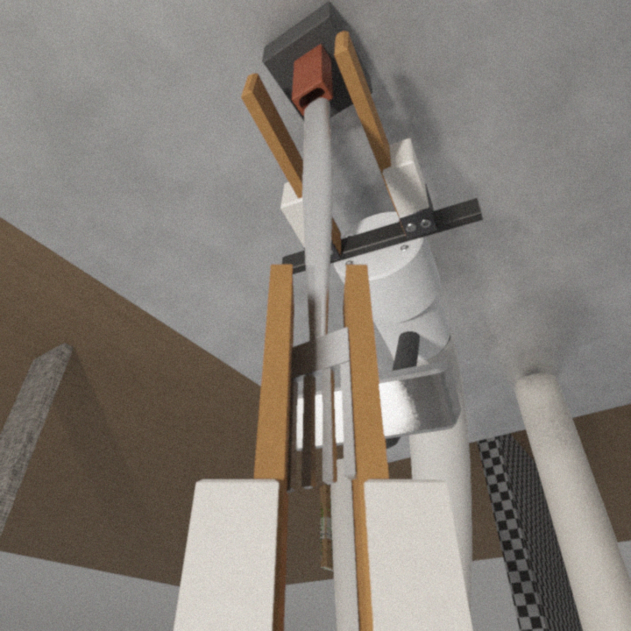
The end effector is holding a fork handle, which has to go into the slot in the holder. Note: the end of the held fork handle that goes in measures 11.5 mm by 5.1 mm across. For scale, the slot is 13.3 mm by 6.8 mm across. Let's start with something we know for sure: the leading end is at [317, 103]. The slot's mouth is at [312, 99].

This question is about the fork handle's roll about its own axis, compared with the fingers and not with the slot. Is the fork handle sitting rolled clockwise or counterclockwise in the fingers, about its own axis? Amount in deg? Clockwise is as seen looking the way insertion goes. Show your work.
Across its leading end, its midline runs from [310, 107] to [323, 99]
Square in the fingers, that would run from [309, 103] to [325, 103]
So it's rolled about 32° counterclockwise
=> 32° counterclockwise
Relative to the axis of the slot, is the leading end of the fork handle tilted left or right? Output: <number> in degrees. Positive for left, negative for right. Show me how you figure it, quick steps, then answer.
Leading end at [317, 103]
50 mm back along its center line: [317, 172]
If it were straight, that would be at [317, 172]
The difference has a component of 0.0 px right
At about 2.76 px/mm, that's 0.0 / 2.76 = 0.0 mm
Its tail end leans asin(0.0 / 50) = 0° that way
=> 0
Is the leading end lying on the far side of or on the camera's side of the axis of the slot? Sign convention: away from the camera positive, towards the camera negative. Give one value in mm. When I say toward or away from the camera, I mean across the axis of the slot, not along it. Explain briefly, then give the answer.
Leading end at [317, 103], slot at [312, 99]
Gap along the axis ≈ 10.6 mm
Pushed straight in, it lands at [316, 91]
Its miss has a component of 7.7 px towards the camera
Scale that way ≈ 2.2 px/mm
Offset = 7.7 / 2.2 = 3.5 mm
=> -3.5
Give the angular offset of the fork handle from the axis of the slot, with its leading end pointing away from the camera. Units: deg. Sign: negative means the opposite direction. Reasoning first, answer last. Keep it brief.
If it were straight, the fork handle would be seen about 27° from end-on
It's seen about 27° from end-on
Its tail end leans 27 - 27 = 0°
=> 0
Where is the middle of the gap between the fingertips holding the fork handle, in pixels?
[318, 284]
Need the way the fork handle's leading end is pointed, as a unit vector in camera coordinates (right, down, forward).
[0.00, -0.78, 0.63]
